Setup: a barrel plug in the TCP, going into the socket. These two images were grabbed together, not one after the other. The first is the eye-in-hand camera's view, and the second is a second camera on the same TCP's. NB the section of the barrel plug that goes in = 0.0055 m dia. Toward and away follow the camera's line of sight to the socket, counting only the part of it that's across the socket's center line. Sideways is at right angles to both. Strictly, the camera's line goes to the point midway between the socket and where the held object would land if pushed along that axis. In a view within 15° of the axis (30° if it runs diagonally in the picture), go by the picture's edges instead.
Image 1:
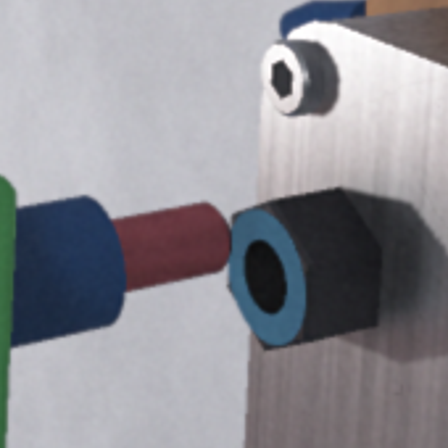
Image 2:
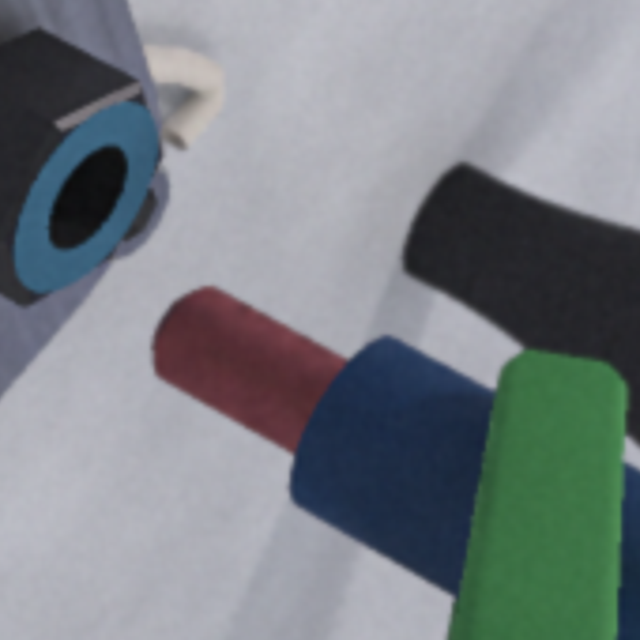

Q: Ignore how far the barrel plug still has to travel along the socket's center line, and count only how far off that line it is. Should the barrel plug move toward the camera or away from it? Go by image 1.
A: away

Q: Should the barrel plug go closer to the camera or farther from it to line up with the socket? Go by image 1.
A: Farther

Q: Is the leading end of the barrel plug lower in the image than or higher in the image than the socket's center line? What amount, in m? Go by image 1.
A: Higher, 0.0038 m

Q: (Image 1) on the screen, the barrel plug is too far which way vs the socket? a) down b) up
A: b

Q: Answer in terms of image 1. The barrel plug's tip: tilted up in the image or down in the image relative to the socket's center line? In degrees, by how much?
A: 0°
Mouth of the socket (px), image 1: (265, 276)
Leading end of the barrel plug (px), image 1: (218, 235)
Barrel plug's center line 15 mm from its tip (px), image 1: (45, 270)
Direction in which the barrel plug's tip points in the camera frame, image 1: [0.88, -0.08, 0.47]
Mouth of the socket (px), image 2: (88, 197)
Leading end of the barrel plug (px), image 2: (175, 325)
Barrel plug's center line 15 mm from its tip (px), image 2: (412, 458)
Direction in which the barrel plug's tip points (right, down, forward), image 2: [-0.87, -0.40, 0.30]
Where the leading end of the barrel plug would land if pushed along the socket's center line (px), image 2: (86, 275)
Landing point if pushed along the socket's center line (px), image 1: (281, 223)
